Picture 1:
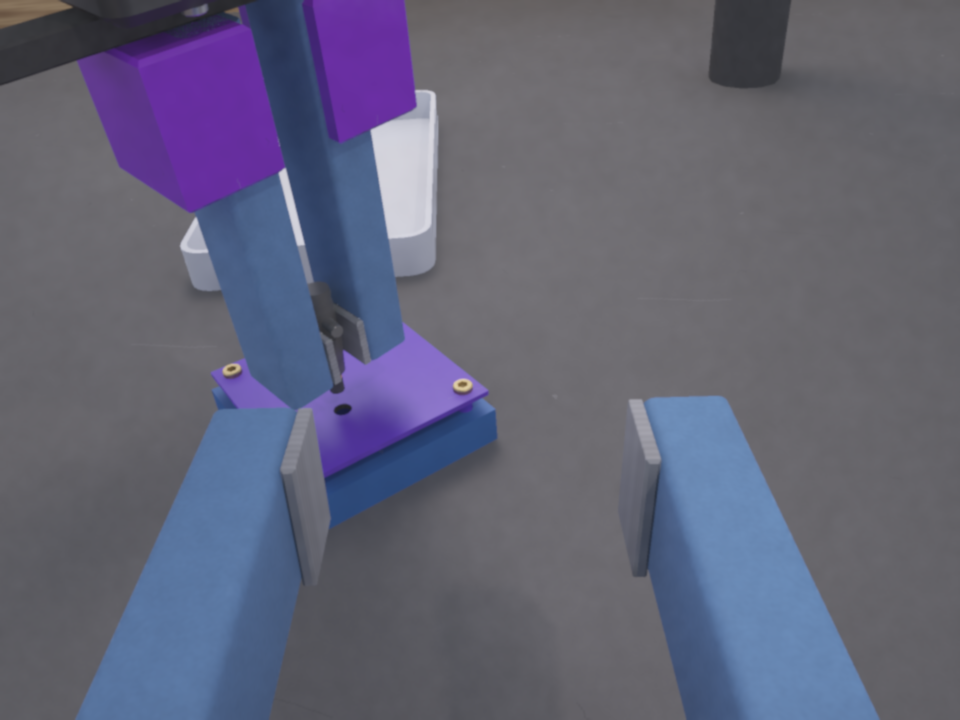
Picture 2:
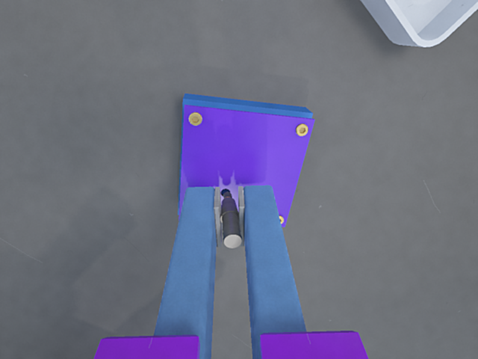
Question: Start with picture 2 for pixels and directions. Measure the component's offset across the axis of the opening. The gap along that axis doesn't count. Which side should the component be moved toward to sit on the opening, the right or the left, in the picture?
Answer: left

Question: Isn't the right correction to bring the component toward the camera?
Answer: No

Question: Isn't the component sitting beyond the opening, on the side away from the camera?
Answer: No

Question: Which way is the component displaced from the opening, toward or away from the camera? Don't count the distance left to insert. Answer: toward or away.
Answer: toward
